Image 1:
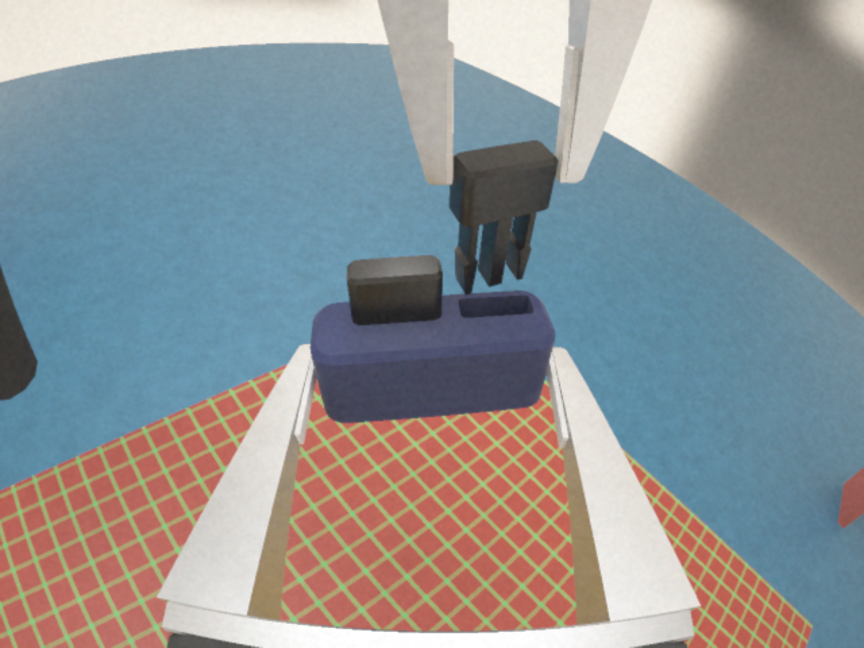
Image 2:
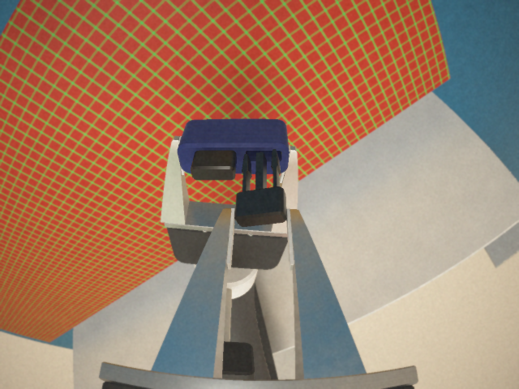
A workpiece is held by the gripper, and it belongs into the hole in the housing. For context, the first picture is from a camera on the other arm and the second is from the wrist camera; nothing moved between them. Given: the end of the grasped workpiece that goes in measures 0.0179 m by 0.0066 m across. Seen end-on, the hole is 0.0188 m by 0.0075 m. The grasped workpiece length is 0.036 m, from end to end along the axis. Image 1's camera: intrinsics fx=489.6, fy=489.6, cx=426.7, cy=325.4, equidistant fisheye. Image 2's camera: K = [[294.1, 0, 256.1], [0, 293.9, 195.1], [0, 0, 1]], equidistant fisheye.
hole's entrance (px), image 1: [496, 306]
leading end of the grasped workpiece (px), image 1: [489, 277]
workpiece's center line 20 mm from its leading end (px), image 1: [498, 216]
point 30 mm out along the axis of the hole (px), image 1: [507, 200]
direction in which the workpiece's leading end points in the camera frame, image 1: [-0.01, 0.62, 0.79]
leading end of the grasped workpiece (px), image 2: [261, 155]
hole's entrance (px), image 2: [263, 156]
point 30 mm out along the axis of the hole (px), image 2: [263, 199]
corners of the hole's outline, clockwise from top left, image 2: [245, 150], [282, 150], [281, 161], [245, 161]
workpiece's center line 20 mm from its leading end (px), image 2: [261, 189]
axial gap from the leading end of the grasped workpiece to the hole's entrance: 5.4 mm
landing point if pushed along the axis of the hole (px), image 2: [261, 148]
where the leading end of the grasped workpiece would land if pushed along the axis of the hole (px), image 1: [487, 294]
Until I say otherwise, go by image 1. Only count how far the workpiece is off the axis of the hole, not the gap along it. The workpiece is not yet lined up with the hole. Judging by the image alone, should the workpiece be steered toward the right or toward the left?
Toward the right
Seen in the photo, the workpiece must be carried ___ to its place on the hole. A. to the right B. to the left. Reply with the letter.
A
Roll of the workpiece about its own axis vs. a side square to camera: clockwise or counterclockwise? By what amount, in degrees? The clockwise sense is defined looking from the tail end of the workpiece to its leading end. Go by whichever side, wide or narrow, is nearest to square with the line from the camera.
32 degrees counterclockwise
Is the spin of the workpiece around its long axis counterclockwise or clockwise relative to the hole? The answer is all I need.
counterclockwise
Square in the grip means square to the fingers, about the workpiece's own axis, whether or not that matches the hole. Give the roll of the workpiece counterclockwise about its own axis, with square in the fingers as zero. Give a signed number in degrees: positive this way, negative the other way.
16
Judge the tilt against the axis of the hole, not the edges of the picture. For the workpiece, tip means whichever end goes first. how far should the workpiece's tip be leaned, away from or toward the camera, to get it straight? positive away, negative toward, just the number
-9°
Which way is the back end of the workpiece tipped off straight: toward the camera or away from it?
The back end is tipped toward the camera.
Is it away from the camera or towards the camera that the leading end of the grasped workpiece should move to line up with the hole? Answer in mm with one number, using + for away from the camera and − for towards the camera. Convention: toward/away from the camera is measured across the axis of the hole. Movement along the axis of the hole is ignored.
-4.4
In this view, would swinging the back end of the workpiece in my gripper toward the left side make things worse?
No
